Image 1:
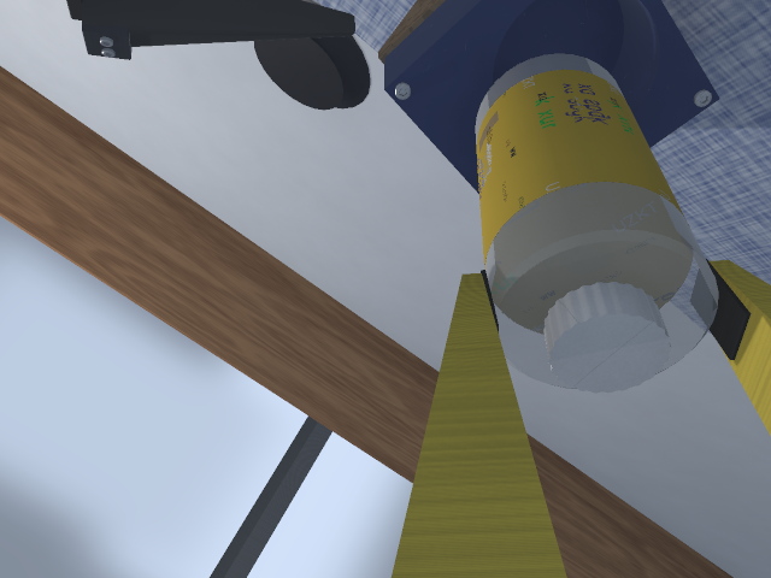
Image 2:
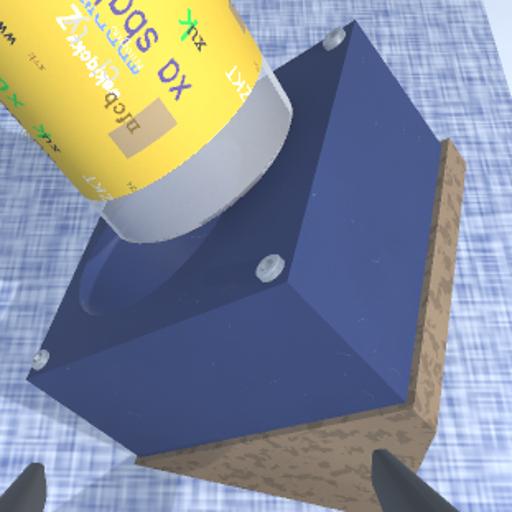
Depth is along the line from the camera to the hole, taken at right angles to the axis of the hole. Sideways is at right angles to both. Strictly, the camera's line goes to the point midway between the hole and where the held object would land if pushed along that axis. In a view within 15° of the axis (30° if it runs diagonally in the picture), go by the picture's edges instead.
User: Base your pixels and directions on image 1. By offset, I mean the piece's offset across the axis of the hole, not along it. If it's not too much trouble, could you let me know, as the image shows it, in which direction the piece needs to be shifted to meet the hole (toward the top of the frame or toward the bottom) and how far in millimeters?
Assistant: Toward the top of the frame, 20 mm
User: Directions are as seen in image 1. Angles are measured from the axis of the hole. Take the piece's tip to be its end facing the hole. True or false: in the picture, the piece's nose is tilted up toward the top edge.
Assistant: True
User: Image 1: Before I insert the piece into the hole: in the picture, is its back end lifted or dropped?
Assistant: Dropped
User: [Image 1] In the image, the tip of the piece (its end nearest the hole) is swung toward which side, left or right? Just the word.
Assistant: right
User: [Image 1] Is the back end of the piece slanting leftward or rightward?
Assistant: It slants leftward.
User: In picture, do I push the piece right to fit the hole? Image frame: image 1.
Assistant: Yes
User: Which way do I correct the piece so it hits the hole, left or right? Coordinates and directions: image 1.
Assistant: right
